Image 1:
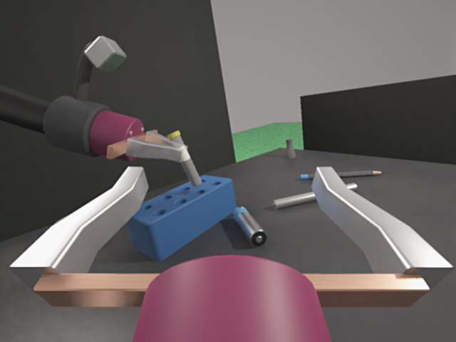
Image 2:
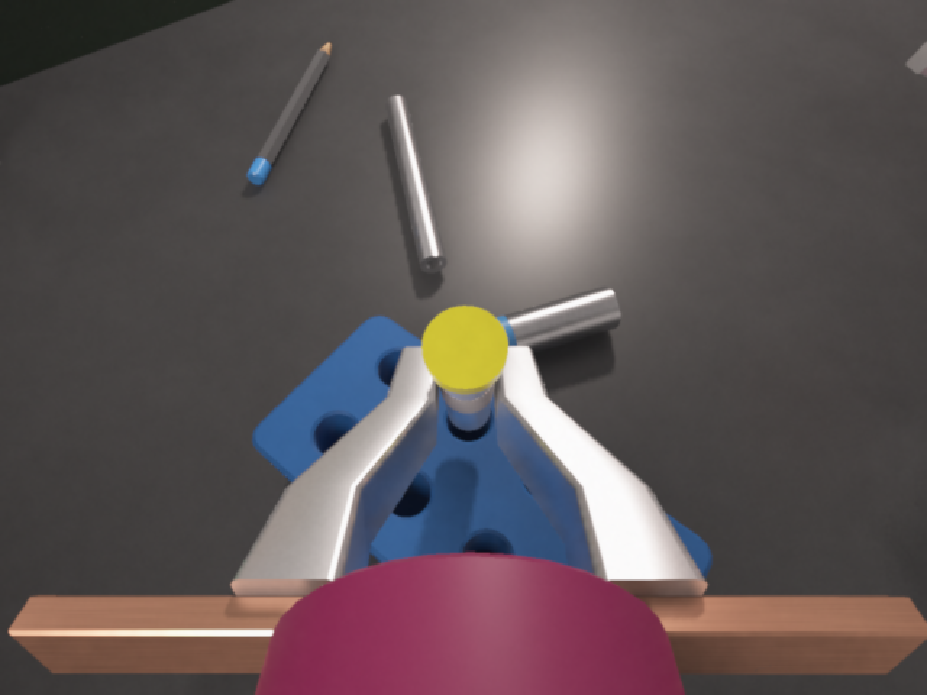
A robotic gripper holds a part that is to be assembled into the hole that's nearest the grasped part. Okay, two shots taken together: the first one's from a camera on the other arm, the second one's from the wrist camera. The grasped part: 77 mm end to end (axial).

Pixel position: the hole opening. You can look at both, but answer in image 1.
[199, 191]

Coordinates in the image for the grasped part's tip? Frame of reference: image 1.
[197, 184]

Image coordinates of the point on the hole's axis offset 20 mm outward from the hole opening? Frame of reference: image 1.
[196, 178]

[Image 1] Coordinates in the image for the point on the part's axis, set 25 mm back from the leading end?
[189, 168]

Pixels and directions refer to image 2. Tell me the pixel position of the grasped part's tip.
[468, 409]

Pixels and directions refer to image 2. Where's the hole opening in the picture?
[468, 419]

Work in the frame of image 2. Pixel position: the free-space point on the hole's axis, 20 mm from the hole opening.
[469, 395]

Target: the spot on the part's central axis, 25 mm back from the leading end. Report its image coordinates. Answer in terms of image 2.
[468, 395]

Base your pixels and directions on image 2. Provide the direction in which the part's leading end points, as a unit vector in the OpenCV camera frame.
[0.02, 0.26, 0.97]

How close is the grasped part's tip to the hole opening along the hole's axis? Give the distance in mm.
11 mm

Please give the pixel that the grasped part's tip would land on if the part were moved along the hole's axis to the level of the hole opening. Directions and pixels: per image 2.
[468, 421]

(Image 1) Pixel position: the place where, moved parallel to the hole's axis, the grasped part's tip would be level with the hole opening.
[198, 191]

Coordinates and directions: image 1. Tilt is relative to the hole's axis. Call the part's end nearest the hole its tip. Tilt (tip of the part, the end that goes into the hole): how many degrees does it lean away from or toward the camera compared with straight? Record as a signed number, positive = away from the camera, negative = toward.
-4.6°

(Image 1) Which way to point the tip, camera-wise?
Away from the camera.

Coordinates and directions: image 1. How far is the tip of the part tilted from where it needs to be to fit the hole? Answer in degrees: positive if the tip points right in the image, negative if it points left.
+12.8°

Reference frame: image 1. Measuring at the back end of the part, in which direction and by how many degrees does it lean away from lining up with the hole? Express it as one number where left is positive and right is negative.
+12.8°

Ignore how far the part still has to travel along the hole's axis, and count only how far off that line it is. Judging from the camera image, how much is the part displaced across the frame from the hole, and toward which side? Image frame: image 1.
1 mm toward the left

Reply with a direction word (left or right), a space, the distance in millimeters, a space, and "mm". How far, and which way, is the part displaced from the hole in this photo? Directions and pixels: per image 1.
left 1 mm

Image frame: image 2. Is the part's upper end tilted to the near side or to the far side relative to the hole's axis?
Near side
